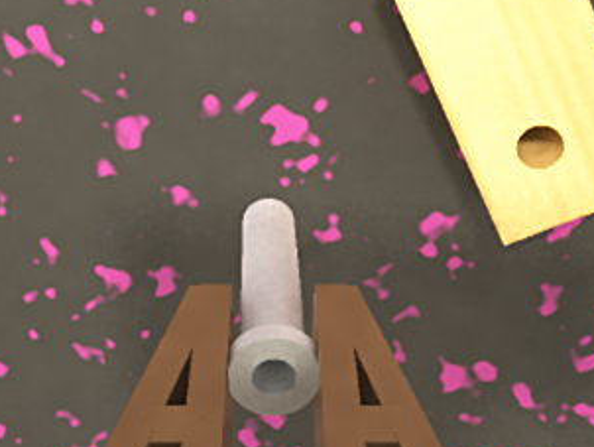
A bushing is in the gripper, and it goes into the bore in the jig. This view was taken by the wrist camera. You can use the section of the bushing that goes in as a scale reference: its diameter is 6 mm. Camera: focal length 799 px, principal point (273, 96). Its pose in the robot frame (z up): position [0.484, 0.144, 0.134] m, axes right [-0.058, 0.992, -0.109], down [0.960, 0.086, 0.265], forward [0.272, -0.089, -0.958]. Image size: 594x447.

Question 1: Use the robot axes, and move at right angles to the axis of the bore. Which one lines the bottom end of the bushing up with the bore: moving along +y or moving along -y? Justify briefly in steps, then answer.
Move right ≈ 35.4 mm, along [-0.25, 0.97, 0.00]
Move to the far side ≈ 3.6 mm, along [0.97, 0.25, 0.00]
y: 35.4 × 0.97 + 3.6 × 0.25 = 35.2 mm
Answer: +y
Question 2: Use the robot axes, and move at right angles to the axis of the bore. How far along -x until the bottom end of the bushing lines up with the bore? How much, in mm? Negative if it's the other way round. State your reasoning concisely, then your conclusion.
Move right ≈ 35.4 mm, along [-0.25, 0.97, 0.00]
Move to the far side ≈ 3.6 mm, along [0.97, 0.25, 0.00]
x: 35.4 × -0.25 + 3.6 × 0.97 = -5.4 mm
Answer: 5.4
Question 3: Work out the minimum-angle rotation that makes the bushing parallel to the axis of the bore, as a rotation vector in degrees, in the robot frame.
[8, -4, 0]
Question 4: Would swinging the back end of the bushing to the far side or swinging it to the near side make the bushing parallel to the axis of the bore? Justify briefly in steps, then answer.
Tip at (268, 221)
20 mm back along its center line: (272, 322)
If it were straight, that would be at (244, 309)
The difference has a component of 18.2 px to the far side
At about 9.54 px/mm, that's 18.2 / 9.54 = 1.9 mm
Its back end leans asin(1.9 / 20) = 5° that way, so its tip points to the near side
Answer: Near side
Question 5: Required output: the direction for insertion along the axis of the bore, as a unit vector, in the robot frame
[0.00, 0.00, -1.00]
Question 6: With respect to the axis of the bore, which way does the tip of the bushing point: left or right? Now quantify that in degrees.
7° left
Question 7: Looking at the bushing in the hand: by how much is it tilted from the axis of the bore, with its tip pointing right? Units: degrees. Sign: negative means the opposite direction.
-7
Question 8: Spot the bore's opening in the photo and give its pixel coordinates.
(540, 147)
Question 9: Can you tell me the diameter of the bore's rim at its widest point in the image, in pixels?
49
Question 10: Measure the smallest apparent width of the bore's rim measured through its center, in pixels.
44
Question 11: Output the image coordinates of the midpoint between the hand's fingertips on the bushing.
(273, 316)
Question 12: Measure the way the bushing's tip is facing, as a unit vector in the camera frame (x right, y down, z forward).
[-0.02, -0.33, 0.94]
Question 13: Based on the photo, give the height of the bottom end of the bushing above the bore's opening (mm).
20.9
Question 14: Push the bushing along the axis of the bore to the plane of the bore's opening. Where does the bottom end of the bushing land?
(285, 161)
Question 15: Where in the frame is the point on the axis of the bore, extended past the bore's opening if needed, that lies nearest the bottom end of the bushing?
(579, 207)
